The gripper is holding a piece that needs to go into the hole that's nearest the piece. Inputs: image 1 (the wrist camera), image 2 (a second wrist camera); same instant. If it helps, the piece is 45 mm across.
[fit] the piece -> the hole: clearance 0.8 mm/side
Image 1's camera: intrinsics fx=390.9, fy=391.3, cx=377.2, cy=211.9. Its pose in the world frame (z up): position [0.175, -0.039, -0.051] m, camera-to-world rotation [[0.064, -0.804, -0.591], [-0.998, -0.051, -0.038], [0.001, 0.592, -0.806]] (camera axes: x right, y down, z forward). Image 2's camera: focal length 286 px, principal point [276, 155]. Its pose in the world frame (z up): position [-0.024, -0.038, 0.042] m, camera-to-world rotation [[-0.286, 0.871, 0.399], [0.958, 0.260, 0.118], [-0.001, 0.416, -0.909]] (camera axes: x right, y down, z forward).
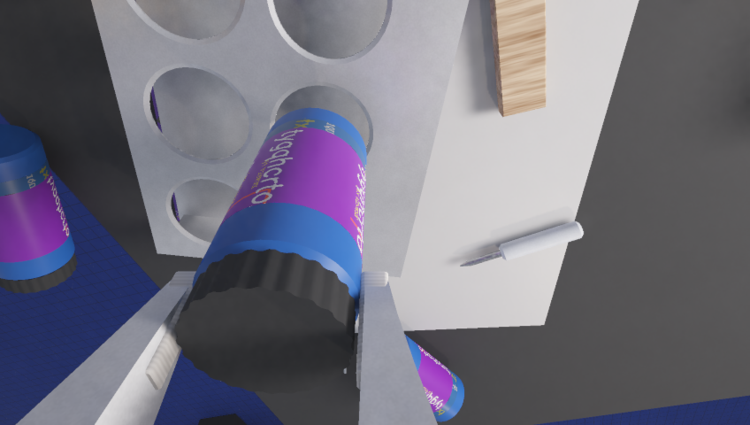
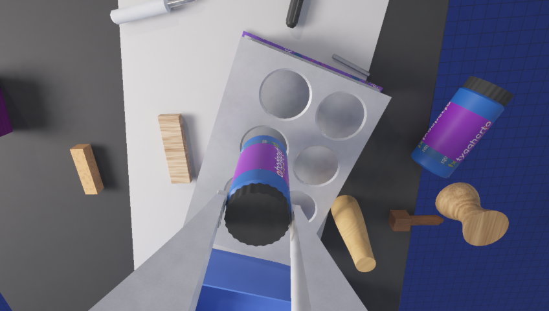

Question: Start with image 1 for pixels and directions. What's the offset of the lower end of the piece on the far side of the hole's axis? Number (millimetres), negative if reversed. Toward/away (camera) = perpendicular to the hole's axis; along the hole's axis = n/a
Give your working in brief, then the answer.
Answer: Image 1: leading end at [316, 154], hole at [321, 133]
Image 2: leading end at [263, 156], hole at [264, 148]
Let g be the gap along the axis, d the offset away from image 1's camera, and s the offset to the right in image 1
s ≈ 0.2 mm
In image 1 it looks 9.5 mm out along the axis: 0.44 g + 0.9 d = 9.5
In image 2 it looks 7.6 mm out along the axis: 0.4 g - 0.83 d - 0.39 s = 7.6
Solving: g = 20.4 mm, d = 0.6 mm
So: 0.6
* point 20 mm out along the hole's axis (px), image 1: [316, 152]
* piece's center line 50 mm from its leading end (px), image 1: [298, 222]
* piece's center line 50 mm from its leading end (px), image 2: [261, 182]
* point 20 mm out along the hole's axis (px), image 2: [263, 156]
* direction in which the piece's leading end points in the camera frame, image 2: [0.00, -0.42, 0.91]
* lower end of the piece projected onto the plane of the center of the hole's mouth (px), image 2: [264, 147]
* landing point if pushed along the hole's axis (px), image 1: [322, 134]
